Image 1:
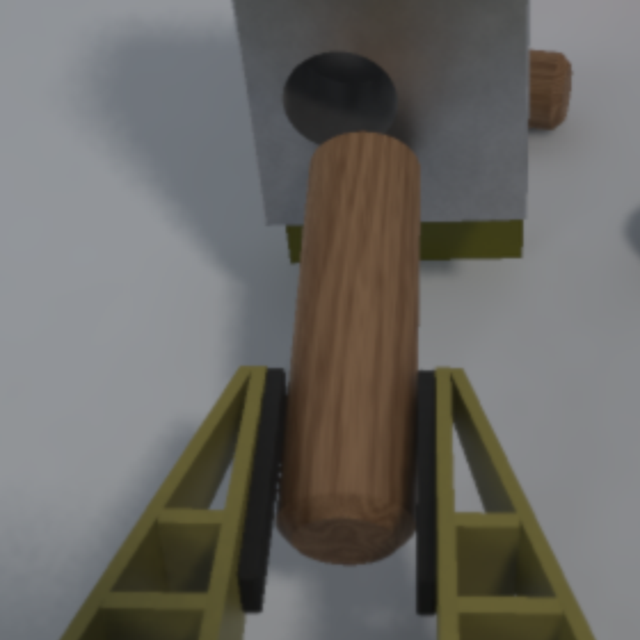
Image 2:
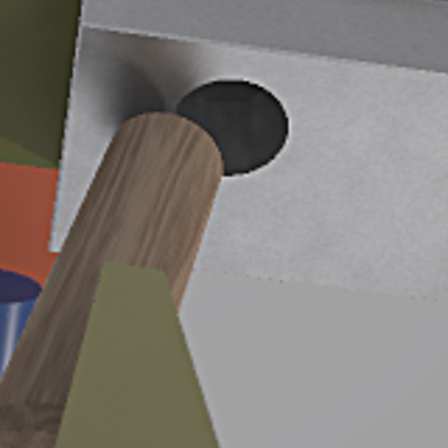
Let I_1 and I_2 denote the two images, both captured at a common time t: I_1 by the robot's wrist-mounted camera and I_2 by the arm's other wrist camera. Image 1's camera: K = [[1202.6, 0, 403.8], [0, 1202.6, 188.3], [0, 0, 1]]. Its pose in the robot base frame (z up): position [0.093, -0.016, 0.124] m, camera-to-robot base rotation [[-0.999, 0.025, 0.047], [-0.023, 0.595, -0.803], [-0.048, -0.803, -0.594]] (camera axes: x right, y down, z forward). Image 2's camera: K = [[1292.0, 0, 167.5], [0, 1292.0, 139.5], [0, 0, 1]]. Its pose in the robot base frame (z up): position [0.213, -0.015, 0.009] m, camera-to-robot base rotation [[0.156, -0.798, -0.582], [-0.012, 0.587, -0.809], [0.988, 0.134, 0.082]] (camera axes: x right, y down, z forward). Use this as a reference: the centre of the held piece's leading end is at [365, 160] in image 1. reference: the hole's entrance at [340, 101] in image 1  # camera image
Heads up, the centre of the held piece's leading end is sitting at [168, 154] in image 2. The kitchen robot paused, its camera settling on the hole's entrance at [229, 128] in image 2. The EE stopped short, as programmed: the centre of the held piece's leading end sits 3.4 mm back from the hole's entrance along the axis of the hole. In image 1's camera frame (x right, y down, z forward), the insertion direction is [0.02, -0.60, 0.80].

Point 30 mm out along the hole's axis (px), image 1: [324, 231]
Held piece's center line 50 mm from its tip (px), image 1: [348, 471]
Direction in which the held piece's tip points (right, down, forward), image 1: [0.02, -0.75, 0.66]
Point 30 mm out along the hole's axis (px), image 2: [235, 272]
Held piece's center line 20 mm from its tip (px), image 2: [134, 241]
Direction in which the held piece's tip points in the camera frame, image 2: [0.21, -0.54, 0.81]
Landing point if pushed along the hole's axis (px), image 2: [168, 139]
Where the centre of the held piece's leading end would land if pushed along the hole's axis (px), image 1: [366, 147]
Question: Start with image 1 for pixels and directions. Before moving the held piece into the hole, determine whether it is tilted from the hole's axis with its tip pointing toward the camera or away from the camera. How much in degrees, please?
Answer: Toward, 11.8°
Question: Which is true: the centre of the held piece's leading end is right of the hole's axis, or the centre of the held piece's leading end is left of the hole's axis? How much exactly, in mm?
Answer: Right, 4.5 mm
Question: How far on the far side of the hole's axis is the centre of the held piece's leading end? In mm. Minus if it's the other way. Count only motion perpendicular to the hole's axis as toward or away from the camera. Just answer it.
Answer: 7.4
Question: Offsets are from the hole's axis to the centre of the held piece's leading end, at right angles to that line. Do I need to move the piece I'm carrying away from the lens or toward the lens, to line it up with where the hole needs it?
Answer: I need to move it toward the lens.
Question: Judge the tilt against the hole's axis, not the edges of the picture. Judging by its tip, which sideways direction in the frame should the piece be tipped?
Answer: Right
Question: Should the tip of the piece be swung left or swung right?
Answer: It should be swung right.
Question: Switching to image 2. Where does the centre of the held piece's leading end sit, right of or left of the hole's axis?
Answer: Left
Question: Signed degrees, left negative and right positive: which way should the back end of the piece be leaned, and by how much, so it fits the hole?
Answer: +11.6°
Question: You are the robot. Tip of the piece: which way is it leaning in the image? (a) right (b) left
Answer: a
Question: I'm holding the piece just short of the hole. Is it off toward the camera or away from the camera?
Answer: It's off away from the camera.
